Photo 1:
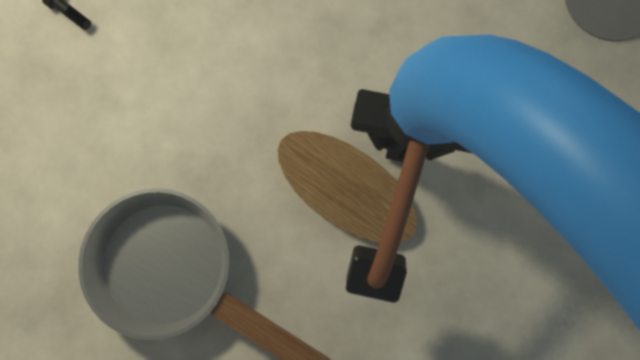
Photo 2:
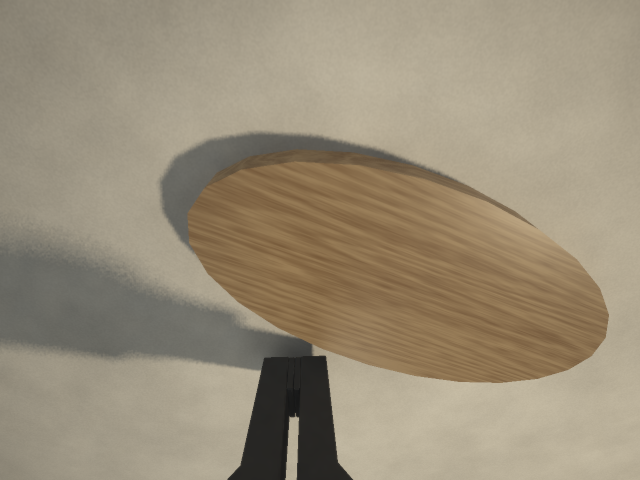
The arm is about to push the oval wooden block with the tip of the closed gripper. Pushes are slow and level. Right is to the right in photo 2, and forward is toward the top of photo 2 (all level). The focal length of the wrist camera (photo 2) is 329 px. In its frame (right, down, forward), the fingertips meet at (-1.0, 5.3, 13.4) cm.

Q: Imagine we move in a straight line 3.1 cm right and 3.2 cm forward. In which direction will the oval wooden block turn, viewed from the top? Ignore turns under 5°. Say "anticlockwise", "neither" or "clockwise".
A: neither

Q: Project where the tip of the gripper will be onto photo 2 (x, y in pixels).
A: (378, 309)

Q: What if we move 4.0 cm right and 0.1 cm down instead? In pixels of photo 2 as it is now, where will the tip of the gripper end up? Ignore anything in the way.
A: (393, 366)

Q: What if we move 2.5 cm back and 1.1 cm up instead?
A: (297, 435)

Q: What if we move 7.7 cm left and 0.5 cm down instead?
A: (110, 364)

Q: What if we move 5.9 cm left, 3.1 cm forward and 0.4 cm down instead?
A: (132, 306)
